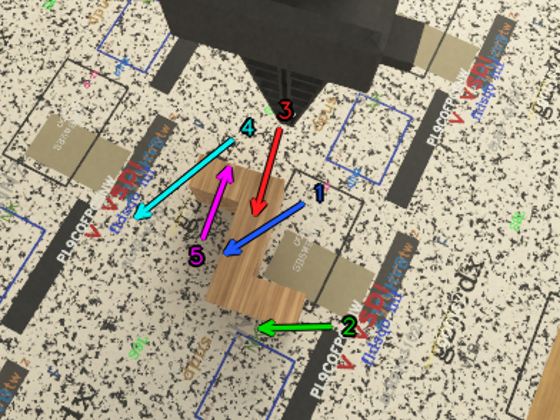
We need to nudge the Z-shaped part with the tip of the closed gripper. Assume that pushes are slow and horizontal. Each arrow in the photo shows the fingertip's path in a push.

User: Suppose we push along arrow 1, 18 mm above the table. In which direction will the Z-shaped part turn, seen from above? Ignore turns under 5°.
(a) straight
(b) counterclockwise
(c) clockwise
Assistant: b
